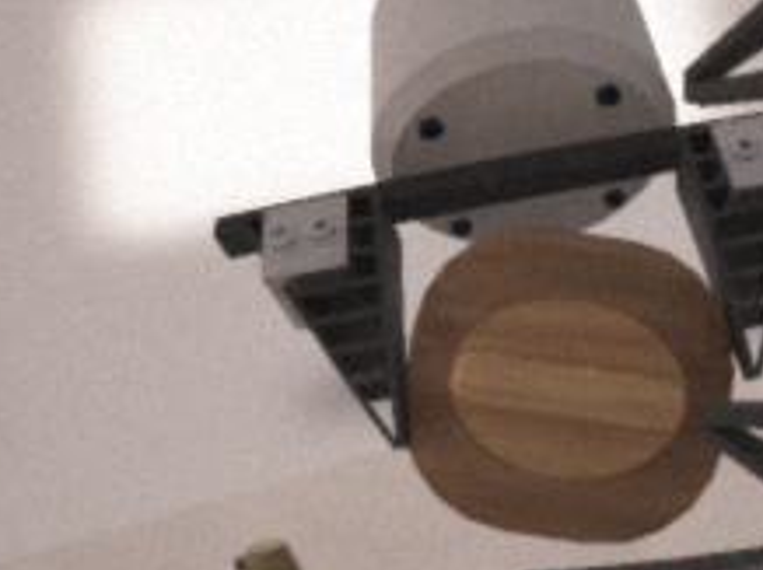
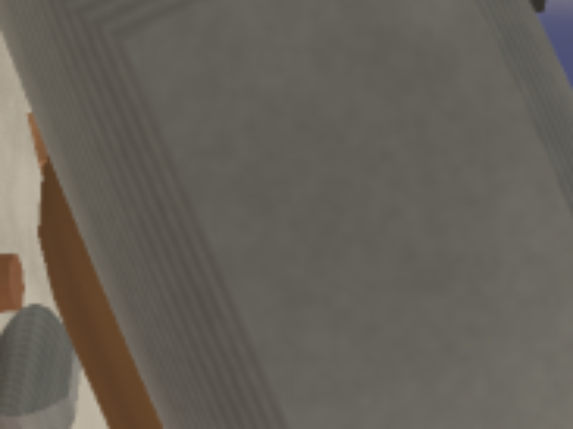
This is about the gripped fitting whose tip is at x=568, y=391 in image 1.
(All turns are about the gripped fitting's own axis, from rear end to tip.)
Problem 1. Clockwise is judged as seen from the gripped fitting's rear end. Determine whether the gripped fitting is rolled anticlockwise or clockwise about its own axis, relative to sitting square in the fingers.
Anticlockwise
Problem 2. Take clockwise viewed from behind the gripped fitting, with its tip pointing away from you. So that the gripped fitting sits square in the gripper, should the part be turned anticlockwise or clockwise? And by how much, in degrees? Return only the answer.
20 deg clockwise
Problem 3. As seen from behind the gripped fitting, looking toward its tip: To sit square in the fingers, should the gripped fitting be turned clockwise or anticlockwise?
Clockwise
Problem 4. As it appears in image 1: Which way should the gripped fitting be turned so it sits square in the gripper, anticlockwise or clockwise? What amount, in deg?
20 deg anticlockwise
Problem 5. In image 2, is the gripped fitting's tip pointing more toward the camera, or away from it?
Away
